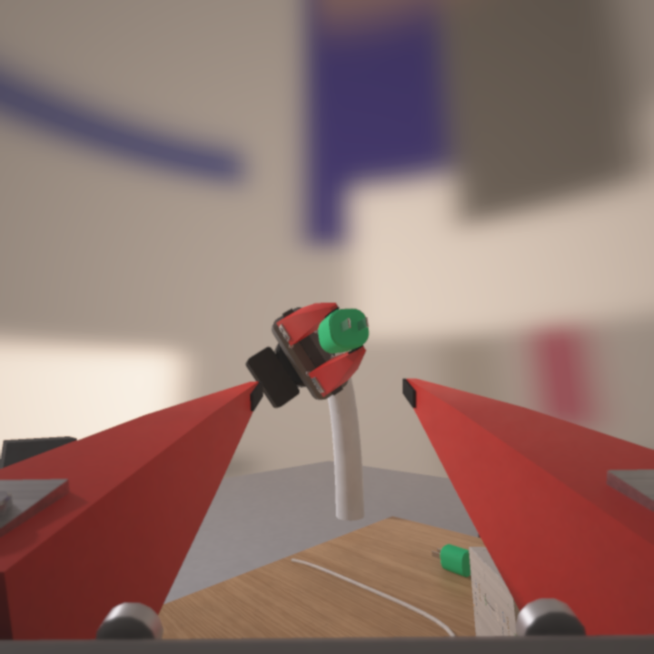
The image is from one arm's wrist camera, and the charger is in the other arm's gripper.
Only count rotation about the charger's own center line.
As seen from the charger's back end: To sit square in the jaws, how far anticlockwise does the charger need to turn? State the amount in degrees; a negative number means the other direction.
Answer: -26
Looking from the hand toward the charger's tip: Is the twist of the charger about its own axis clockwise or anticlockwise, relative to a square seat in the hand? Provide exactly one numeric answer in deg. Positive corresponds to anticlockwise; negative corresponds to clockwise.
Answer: 26
